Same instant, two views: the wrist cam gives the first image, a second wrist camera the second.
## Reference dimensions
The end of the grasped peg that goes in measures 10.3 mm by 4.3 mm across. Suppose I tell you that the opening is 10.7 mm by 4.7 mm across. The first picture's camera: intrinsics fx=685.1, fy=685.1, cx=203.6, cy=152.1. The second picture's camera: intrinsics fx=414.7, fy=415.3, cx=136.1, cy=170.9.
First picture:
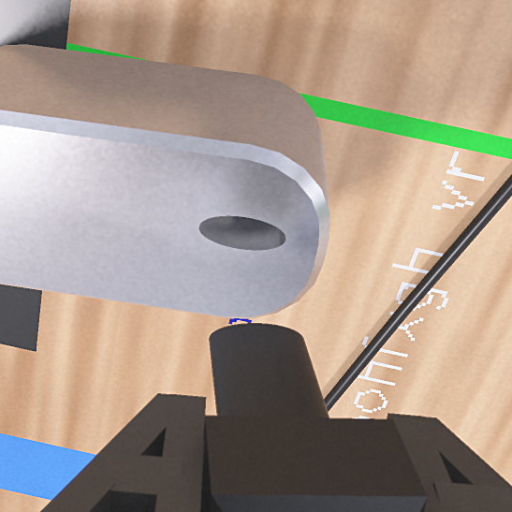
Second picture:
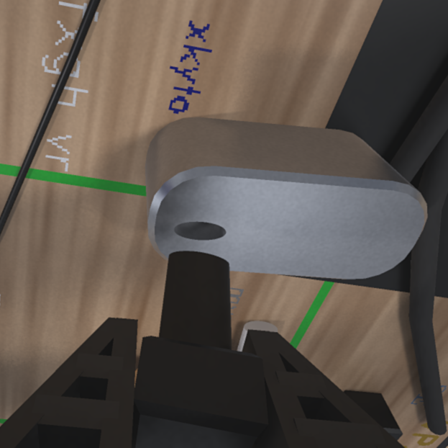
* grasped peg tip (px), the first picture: (256, 337)
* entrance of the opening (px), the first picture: (242, 233)
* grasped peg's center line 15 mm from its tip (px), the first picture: (278, 440)
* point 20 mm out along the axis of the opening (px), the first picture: (230, 347)
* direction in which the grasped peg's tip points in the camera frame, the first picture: [-0.06, -0.34, 0.94]
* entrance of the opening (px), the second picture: (200, 231)
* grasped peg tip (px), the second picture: (198, 258)
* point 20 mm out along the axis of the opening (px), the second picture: (217, 308)
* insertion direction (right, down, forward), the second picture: [-0.01, -0.50, 0.86]
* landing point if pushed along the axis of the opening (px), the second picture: (189, 212)
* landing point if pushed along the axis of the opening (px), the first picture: (260, 265)
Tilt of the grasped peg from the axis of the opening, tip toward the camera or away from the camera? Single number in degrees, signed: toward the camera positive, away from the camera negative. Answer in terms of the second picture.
4
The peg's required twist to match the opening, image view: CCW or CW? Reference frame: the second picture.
CW
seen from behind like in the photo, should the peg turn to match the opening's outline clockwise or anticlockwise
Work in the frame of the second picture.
clockwise
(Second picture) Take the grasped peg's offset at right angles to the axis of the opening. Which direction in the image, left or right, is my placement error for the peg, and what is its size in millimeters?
Left, 1 mm
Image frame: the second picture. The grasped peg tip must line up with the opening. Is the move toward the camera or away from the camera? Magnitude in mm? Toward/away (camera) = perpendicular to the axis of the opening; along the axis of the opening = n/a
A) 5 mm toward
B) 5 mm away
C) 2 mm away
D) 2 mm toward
B
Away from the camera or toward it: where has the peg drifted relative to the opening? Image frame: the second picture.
Toward it
